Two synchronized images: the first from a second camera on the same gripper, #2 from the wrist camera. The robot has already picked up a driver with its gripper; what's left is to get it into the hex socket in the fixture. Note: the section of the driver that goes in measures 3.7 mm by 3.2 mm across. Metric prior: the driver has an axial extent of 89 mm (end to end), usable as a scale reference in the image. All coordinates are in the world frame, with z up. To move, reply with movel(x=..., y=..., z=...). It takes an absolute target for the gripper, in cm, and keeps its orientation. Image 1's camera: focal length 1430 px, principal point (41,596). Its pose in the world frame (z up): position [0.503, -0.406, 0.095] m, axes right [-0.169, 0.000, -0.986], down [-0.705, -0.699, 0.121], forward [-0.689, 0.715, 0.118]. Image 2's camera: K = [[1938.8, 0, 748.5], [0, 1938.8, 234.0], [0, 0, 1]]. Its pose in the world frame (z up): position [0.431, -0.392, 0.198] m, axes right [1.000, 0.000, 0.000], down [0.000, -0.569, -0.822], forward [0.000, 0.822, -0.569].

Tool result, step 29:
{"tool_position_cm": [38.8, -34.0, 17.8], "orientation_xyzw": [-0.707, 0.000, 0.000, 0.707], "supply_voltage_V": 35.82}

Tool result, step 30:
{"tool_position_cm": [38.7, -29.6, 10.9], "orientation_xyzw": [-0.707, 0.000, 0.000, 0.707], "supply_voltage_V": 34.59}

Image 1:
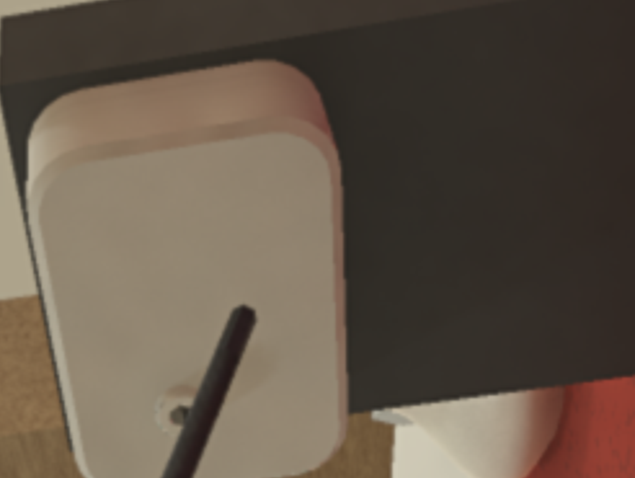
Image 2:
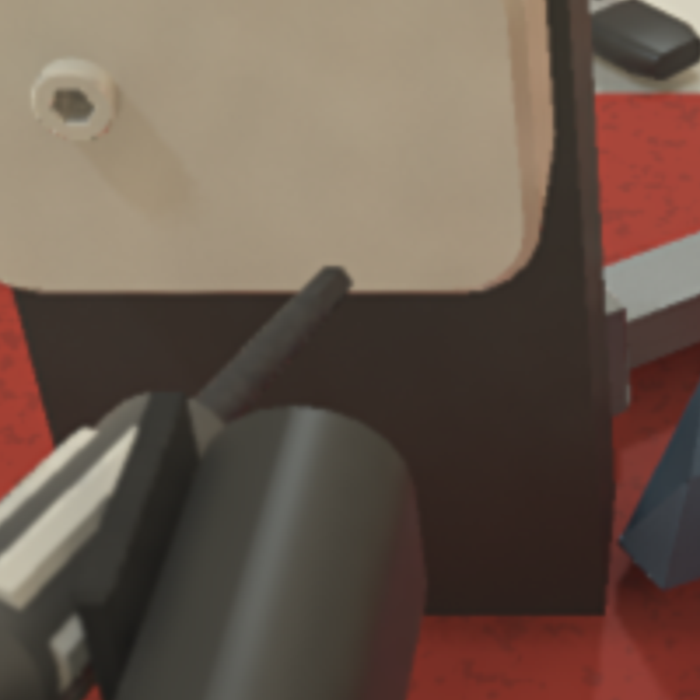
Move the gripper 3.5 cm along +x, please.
movel(x=42.2, y=-29.6, z=10.9)
